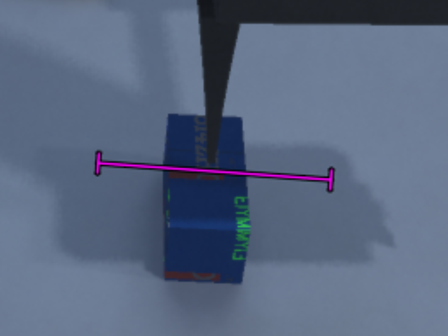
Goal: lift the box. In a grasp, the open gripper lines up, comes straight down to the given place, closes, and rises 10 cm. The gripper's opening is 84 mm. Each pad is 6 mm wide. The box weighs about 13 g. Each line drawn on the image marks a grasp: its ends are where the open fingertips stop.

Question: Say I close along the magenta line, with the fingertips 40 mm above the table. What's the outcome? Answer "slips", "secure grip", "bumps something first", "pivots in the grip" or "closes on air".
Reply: closes on air
